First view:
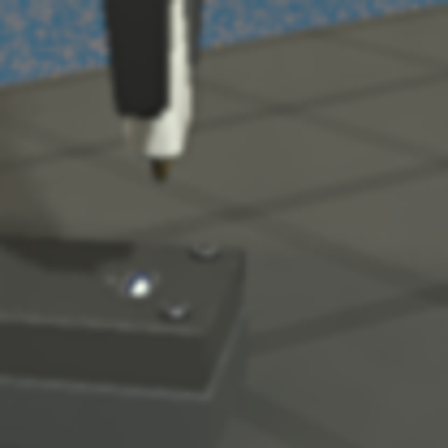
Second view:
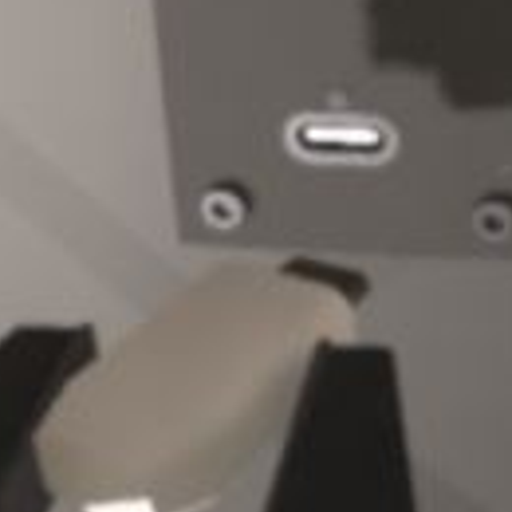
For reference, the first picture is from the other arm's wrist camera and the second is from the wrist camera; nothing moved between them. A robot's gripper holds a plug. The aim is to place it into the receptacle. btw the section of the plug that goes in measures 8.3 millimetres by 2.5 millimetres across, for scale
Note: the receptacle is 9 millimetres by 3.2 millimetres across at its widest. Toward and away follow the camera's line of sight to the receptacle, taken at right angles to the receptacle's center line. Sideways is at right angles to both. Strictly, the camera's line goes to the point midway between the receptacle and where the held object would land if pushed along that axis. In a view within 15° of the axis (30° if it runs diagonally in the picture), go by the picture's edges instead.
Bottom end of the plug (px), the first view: (163, 166)
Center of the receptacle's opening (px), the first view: (138, 283)
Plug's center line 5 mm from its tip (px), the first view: (160, 141)
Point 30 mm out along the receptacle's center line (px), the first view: (136, 99)
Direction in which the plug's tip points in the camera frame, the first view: [0.19, 0.78, 0.60]
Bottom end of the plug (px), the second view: (331, 273)
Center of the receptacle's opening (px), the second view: (341, 139)
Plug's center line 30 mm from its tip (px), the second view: (121, 457)
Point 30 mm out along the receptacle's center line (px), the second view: (279, 307)
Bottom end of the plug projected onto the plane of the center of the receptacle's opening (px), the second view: (363, 173)
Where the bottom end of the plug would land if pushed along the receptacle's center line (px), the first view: (164, 281)
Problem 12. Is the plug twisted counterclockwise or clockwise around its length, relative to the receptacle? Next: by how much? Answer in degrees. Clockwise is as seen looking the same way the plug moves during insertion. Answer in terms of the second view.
Counterclockwise, 1°
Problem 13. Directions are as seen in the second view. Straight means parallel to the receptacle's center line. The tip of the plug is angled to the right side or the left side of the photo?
It is angled to the right side.
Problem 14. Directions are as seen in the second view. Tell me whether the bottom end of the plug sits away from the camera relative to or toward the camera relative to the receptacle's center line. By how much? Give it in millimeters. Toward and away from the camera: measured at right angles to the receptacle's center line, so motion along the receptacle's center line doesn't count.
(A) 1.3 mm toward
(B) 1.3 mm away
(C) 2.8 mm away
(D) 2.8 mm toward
C
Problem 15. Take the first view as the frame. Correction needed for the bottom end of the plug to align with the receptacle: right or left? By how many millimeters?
Left, 4.0 mm
